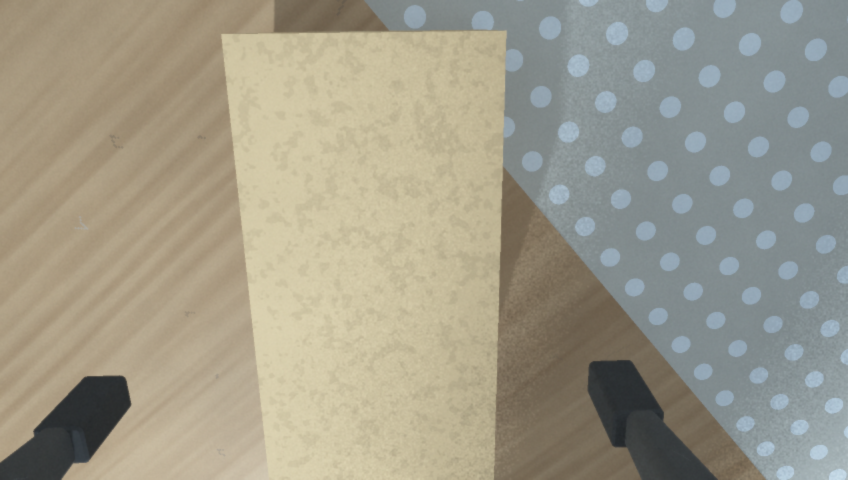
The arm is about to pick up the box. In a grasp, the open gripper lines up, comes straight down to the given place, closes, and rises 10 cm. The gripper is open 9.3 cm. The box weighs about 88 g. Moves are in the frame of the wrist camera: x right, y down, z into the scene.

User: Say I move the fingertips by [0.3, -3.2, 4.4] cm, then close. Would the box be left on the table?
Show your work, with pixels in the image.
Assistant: Open fingertips: [214, 234] and [556, 223]
Their height above the table: 2.8 cm
Way in: clear.
The fingers overlap it by 2.3 cm from their tips.
Width at the pads: 6.0 cm
Once gripped, the pads press on it head-on.
Weight: about 88 g
Center of mass: [380, 249], 0.7 cm horizontally from the middle of where it's gripped
The pads can hold that.
Answer: No
